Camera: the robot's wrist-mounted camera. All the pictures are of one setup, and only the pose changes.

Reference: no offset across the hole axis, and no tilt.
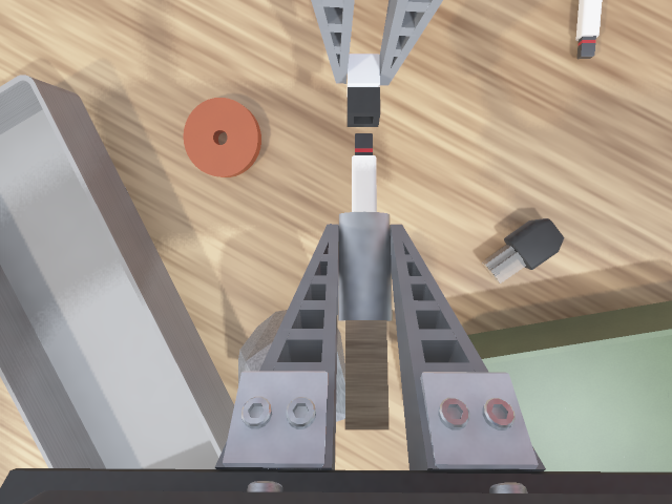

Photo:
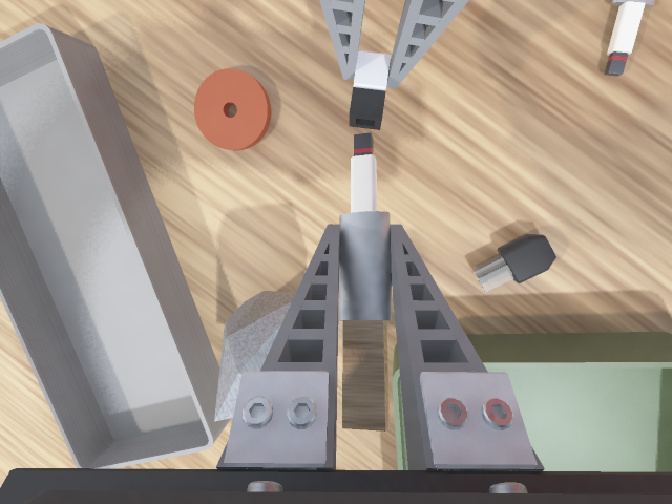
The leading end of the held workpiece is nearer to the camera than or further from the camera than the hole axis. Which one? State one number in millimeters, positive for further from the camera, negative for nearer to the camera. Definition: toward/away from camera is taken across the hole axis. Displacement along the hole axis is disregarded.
0
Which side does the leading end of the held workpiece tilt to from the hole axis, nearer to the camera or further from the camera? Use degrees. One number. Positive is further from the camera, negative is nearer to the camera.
6
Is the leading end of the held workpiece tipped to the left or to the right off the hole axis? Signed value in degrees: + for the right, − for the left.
-8
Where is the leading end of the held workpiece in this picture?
(363, 136)
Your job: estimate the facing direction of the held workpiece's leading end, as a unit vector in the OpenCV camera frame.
[0.00, -0.97, 0.24]
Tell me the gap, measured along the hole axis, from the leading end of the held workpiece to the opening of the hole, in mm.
5

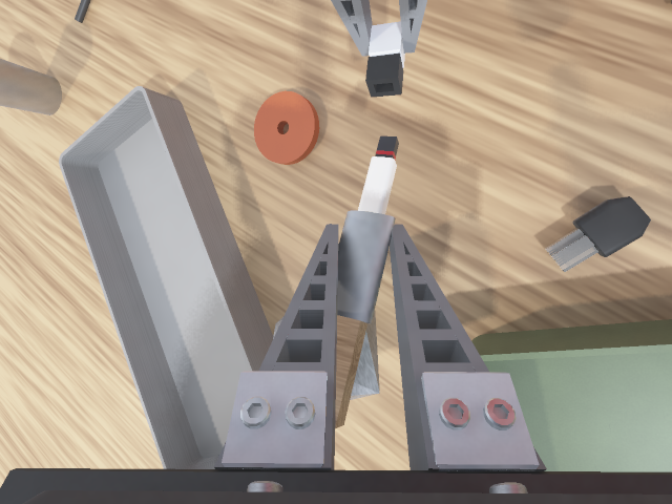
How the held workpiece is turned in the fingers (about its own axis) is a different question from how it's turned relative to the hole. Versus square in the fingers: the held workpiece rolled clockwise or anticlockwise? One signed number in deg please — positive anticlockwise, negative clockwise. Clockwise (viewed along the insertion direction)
18
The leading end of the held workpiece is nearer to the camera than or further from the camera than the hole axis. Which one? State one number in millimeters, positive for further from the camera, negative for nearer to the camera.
3
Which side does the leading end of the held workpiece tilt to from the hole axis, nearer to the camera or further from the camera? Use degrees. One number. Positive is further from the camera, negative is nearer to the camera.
0
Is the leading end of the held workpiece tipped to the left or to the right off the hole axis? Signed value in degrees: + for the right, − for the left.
8
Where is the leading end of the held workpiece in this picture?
(389, 139)
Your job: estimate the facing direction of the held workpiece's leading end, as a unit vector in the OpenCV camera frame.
[0.25, -0.94, 0.24]
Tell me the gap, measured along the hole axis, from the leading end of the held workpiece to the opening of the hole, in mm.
18

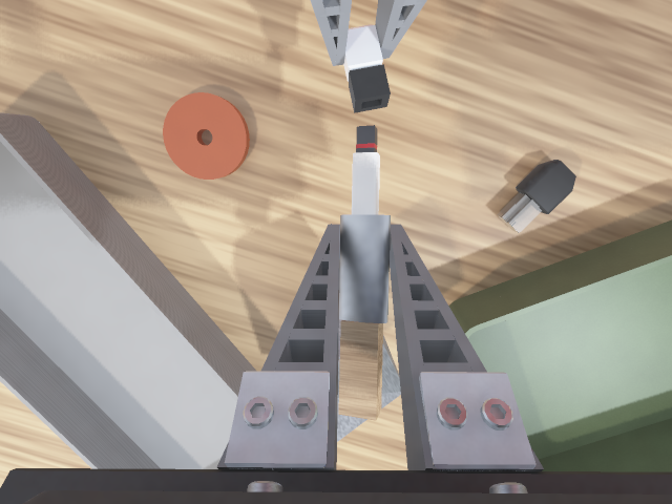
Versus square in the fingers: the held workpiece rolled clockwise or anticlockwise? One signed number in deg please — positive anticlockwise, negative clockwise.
17
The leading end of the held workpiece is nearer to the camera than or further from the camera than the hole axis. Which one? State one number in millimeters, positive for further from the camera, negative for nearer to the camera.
0
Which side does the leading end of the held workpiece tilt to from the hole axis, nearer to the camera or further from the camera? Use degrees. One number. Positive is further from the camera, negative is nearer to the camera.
-4
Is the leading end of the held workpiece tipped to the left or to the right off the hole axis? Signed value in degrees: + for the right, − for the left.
14
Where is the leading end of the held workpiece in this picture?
(367, 127)
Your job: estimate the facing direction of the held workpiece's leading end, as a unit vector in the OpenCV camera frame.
[0.02, -1.00, 0.00]
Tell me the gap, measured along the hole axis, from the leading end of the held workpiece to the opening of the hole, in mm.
7

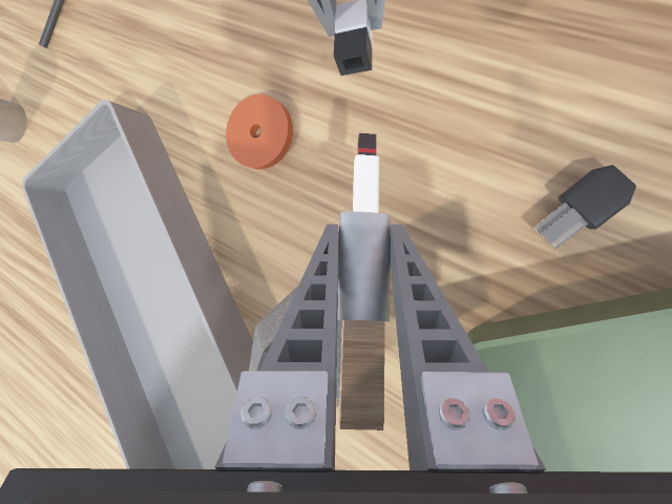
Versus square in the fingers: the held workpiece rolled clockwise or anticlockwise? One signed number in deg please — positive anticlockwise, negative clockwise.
-4
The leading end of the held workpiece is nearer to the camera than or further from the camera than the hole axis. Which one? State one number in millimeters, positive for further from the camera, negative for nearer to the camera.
10
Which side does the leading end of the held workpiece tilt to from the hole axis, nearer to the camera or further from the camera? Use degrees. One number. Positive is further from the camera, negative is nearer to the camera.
-6
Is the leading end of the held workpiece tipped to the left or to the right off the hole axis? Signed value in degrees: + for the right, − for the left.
0
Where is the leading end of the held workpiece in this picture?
(367, 136)
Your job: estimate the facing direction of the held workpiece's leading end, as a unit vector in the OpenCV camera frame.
[0.04, -0.97, 0.24]
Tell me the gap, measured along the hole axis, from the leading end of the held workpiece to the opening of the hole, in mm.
21

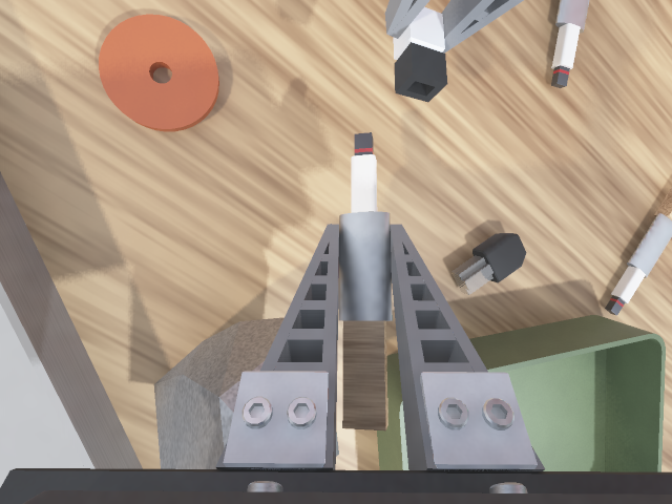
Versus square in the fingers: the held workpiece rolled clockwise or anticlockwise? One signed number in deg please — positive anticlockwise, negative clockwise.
11
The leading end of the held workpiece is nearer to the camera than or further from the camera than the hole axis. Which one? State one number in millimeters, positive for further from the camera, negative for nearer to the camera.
22
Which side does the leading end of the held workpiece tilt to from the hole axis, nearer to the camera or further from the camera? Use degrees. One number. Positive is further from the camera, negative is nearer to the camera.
-1
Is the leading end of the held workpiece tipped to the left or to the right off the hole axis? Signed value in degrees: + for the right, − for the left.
0
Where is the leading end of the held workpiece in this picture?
(363, 135)
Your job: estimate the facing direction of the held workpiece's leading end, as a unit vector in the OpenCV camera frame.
[0.01, -0.97, 0.23]
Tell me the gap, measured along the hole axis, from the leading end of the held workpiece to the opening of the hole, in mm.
0

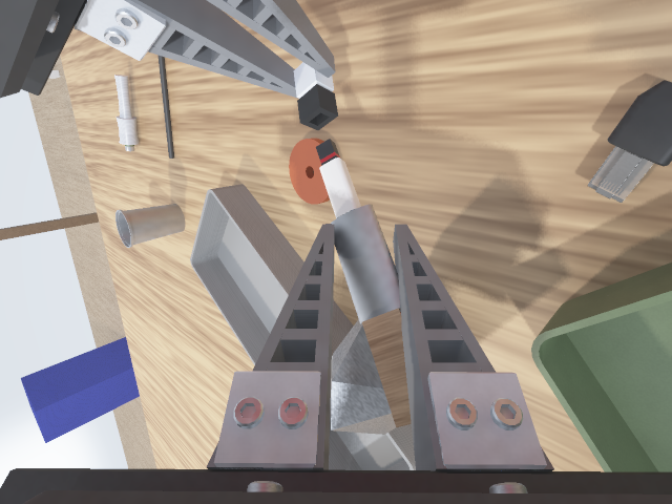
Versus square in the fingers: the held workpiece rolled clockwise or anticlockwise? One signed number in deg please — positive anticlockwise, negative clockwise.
27
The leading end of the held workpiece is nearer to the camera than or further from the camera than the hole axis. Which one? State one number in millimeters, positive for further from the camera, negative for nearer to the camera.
-3
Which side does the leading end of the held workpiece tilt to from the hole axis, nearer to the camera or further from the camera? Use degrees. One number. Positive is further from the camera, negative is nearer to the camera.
3
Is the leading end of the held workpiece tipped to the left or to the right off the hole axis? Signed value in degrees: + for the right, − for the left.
-9
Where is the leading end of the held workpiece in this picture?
(325, 144)
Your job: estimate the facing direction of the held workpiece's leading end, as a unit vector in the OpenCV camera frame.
[-0.30, -0.90, 0.31]
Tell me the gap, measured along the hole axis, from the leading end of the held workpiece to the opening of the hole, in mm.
12

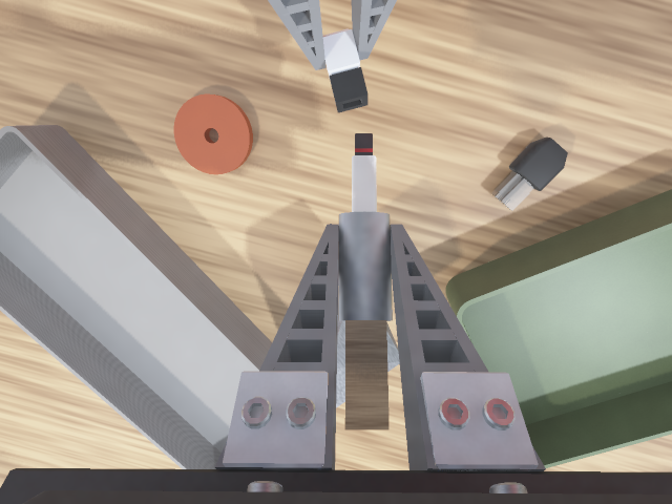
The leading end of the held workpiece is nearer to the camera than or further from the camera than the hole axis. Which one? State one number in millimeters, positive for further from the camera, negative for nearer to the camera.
-1
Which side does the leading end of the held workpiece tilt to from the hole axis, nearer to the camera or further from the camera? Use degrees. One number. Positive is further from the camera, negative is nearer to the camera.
13
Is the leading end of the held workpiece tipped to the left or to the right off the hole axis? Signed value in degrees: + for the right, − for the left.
12
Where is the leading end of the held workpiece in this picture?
(363, 136)
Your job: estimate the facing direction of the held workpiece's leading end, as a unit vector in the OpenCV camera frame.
[0.00, -0.97, 0.24]
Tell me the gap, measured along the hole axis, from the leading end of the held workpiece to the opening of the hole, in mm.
12
